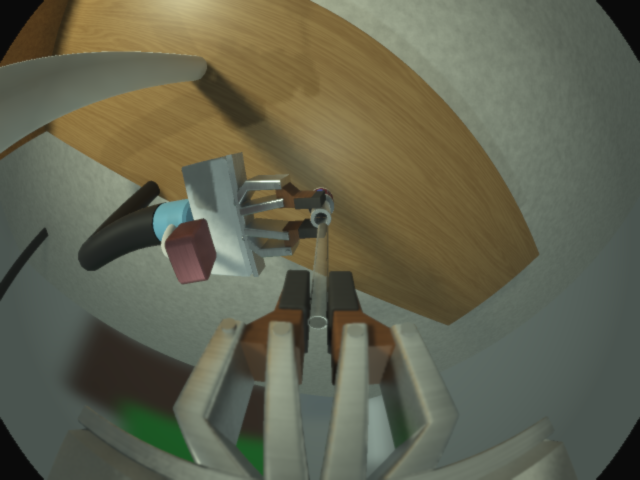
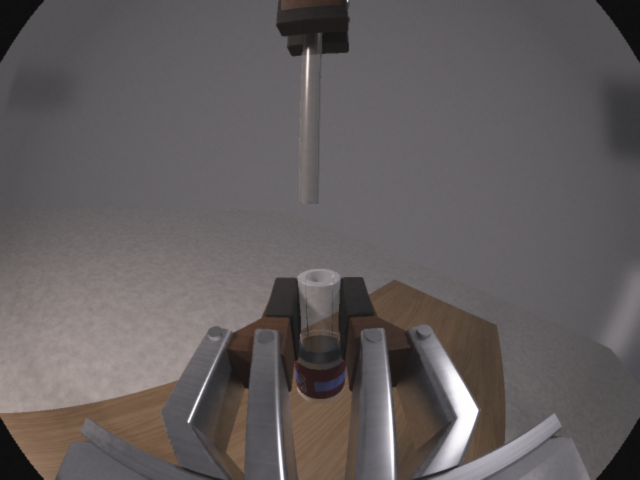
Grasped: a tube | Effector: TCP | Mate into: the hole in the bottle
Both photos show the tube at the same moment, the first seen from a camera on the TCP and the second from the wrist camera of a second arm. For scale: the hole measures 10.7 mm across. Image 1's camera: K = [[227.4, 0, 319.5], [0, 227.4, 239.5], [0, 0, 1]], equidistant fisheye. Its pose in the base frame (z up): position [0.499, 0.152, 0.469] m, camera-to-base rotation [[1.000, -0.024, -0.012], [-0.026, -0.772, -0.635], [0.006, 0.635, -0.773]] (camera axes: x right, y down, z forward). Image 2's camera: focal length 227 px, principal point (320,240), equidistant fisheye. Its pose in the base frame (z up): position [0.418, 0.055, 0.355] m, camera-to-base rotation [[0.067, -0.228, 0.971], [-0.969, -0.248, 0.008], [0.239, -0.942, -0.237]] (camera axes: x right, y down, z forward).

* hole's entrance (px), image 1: (320,219)
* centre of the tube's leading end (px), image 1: (323,227)
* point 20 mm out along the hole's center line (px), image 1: (320,228)
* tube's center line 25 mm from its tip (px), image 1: (322,245)
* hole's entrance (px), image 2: (319,276)
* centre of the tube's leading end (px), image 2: (308,202)
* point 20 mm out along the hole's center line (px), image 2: (318,223)
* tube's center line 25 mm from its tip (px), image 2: (310,133)
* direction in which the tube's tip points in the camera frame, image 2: [-0.02, 0.96, 0.26]
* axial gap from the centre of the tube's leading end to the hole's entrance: 27 mm
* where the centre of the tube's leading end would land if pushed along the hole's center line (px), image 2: (310,274)
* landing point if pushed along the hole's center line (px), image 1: (323,214)
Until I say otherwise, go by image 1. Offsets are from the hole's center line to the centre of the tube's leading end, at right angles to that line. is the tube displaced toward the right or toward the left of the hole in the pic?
toward the right
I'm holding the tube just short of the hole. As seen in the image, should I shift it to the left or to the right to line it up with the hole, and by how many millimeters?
To the left, 2 mm
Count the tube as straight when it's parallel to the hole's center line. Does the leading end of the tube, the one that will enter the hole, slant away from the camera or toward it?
toward
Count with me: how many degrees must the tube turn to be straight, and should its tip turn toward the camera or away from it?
2 degrees, away from the camera.
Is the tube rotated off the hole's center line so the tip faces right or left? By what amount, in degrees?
1° right
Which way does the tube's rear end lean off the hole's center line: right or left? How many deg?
1° left
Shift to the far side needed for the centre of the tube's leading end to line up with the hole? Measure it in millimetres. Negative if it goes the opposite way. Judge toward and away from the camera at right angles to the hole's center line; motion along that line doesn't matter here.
4
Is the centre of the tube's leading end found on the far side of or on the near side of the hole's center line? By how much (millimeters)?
4 mm to the near side
